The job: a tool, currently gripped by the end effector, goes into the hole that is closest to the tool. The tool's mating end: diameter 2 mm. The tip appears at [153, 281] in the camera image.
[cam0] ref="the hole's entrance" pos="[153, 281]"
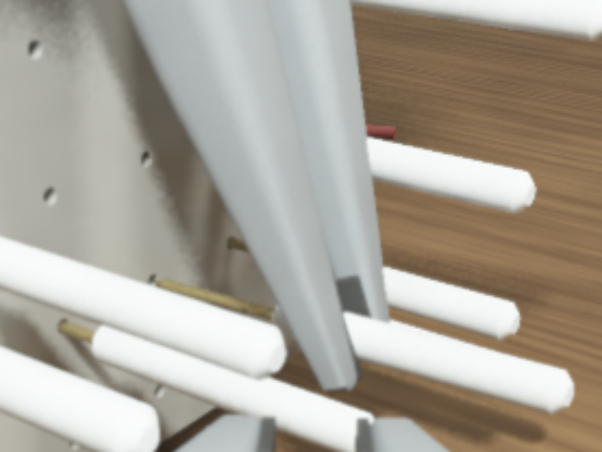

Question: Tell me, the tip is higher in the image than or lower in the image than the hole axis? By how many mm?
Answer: 0 mm
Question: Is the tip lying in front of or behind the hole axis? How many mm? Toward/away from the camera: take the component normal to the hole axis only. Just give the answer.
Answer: 0 mm
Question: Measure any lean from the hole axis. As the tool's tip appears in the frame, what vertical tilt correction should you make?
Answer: Tip tilted up
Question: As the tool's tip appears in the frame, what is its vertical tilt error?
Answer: Tip tilted down
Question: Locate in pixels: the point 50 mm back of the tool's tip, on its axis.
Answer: [391, 346]
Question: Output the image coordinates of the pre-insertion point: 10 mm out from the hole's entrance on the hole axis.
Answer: [196, 295]
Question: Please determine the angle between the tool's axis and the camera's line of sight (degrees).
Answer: 51°
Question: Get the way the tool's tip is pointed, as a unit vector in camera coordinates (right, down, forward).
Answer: [-0.81, -0.27, 0.52]
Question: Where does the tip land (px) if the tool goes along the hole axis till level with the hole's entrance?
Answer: [153, 281]
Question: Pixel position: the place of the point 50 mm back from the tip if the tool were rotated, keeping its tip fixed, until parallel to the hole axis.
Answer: [390, 357]
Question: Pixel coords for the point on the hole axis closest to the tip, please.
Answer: [154, 281]
